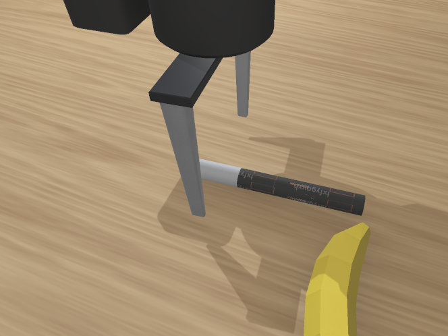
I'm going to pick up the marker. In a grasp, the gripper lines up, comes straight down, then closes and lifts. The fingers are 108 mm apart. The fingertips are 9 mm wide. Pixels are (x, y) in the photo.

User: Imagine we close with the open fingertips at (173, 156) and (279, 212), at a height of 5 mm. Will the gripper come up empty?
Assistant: Yes.
